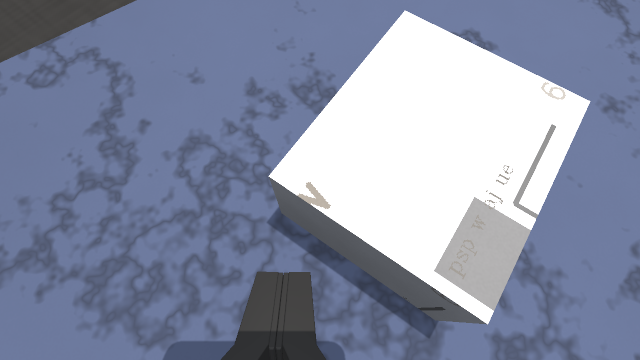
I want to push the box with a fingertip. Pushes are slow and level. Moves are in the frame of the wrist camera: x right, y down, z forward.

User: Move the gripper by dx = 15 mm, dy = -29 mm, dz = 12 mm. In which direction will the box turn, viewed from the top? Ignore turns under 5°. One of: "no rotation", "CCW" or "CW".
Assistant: CW

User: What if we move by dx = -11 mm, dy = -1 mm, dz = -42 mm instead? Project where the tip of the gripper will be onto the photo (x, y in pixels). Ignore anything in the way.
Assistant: [204, 352]

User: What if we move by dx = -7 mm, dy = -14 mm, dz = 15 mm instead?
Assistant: [270, 234]

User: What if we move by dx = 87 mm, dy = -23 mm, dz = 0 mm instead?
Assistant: [557, 213]
